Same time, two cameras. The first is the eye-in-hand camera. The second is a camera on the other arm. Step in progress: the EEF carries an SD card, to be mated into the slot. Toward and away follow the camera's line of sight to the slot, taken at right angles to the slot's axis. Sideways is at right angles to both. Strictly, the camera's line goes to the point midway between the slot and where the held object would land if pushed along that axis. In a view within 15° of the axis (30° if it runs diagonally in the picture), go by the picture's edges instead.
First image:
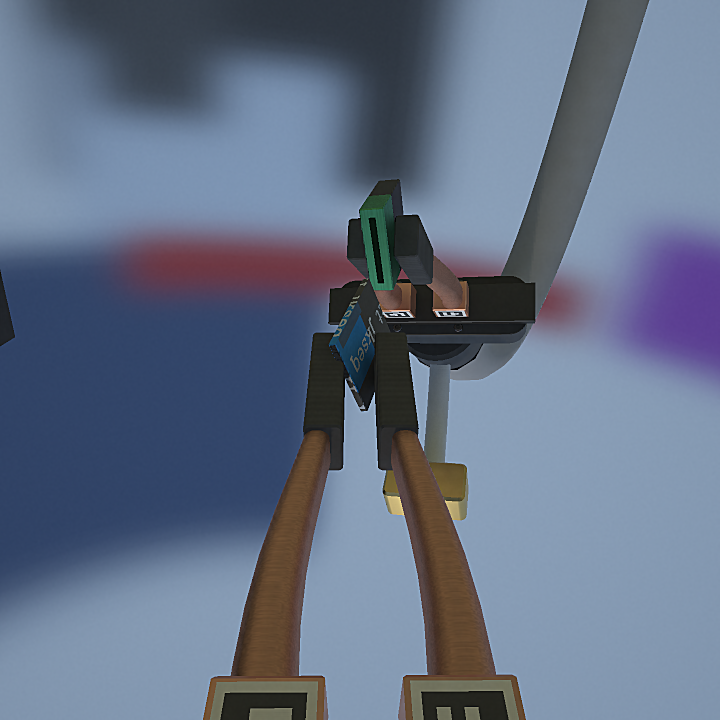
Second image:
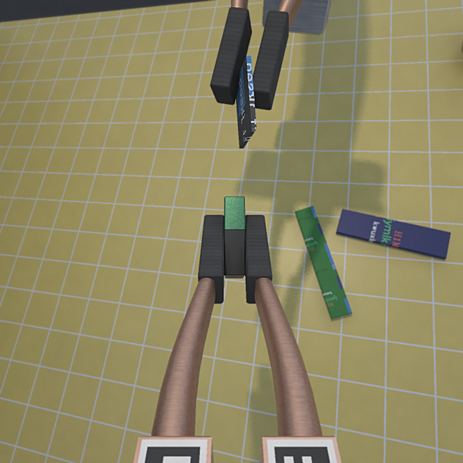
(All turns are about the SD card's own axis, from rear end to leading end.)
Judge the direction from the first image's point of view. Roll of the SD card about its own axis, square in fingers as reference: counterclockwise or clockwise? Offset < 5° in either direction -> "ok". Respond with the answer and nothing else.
counterclockwise

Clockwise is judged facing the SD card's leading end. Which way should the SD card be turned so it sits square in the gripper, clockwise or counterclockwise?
counterclockwise

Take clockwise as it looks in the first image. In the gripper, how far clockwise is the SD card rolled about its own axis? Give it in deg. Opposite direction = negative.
-21

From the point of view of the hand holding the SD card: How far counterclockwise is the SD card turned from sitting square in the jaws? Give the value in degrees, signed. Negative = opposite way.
+21

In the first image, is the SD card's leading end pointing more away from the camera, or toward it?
away
